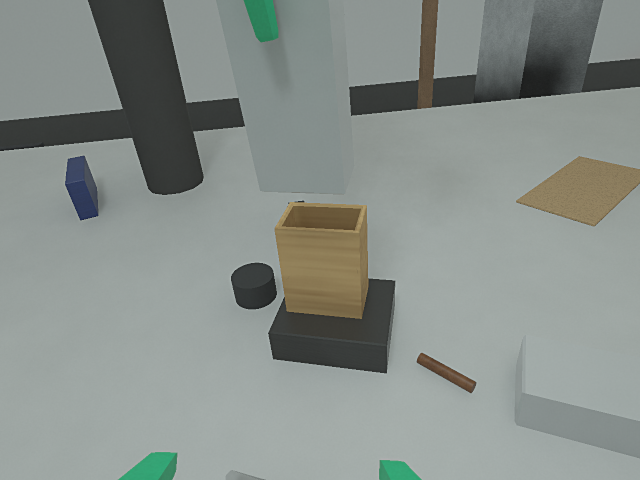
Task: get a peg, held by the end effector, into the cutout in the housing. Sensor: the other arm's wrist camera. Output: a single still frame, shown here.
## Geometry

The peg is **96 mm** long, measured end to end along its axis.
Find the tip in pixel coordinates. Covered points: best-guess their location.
(308, 180)
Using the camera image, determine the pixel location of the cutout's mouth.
(321, 215)
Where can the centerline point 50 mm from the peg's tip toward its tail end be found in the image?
(290, 59)
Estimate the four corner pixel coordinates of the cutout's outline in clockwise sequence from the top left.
(293, 204), (361, 206), (354, 229), (280, 225)
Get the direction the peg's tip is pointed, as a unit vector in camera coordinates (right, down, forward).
[0.11, 0.77, 0.63]
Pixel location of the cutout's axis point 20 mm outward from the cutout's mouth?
(318, 179)
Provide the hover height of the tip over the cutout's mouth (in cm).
2.87 cm
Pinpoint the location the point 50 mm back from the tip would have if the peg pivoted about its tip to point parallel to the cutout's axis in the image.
(296, 55)
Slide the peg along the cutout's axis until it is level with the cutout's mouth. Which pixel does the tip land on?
(313, 237)
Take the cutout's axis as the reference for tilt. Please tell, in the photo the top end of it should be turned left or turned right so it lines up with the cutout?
right
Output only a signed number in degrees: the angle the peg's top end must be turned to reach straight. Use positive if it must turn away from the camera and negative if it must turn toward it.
7
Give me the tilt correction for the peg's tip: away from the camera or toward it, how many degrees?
Toward the camera, 7°
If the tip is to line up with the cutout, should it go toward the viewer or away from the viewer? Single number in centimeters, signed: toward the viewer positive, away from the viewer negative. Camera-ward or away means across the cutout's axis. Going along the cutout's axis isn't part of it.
-1.95
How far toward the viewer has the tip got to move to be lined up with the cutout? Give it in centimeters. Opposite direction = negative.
-1.95
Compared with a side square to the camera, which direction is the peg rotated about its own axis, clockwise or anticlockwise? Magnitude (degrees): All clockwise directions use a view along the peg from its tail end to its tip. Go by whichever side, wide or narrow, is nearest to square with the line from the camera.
clockwise, 19°
